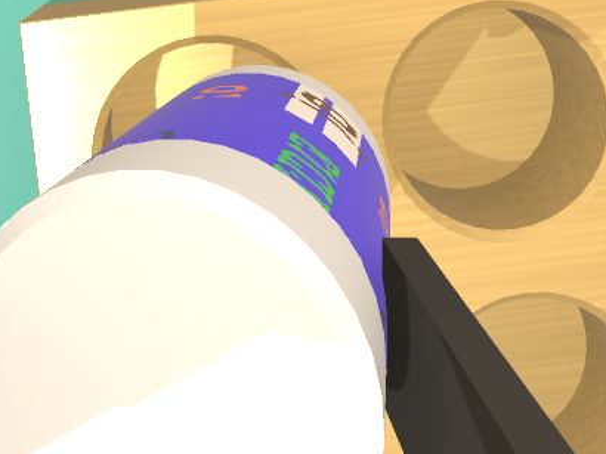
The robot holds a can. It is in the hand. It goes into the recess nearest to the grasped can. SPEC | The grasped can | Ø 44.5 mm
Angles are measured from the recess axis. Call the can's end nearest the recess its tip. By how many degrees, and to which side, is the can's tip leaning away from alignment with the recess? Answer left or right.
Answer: 13 degrees, right

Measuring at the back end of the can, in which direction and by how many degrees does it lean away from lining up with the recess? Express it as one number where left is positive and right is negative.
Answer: +13°

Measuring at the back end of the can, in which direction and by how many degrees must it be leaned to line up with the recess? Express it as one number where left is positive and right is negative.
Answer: -13°

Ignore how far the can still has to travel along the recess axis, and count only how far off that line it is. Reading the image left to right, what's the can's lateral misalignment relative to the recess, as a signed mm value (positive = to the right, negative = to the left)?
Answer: +8.2 mm

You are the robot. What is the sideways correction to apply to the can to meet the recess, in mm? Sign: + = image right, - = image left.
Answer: -8.2 mm

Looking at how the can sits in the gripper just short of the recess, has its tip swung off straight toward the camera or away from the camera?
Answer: Its tip has swung 5° away from the camera.

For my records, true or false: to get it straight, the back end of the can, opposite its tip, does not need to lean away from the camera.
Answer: False

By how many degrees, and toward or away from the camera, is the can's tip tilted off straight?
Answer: 5 degrees, away from the camera.
